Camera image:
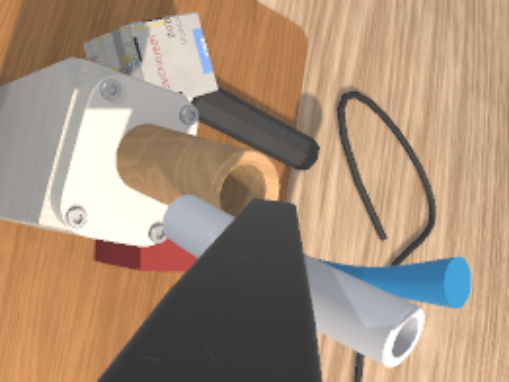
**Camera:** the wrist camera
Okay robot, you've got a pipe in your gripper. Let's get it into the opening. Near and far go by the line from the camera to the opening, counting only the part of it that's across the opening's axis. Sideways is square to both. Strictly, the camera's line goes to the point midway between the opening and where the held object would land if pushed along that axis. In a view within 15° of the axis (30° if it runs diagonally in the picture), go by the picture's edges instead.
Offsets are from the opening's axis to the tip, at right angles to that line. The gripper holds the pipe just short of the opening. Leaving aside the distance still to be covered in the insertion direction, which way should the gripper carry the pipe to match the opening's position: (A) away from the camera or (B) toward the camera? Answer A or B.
A
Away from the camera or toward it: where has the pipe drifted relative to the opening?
Toward it
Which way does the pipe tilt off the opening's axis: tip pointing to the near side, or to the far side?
Near side
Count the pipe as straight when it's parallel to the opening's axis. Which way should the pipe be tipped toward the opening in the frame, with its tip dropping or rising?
dropping
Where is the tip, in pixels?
(183, 218)
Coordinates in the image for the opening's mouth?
(247, 193)
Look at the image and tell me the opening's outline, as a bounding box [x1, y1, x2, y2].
[223, 165, 269, 220]
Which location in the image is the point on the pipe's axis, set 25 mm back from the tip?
(262, 264)
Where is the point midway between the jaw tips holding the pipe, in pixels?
(267, 252)
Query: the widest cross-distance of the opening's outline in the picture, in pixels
57
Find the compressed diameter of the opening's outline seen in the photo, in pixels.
44
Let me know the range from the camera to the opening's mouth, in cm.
15.1 cm
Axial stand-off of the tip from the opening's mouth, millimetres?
3 mm
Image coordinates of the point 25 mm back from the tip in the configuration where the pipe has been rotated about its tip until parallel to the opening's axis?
(254, 249)
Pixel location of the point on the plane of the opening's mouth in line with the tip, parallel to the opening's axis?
(176, 215)
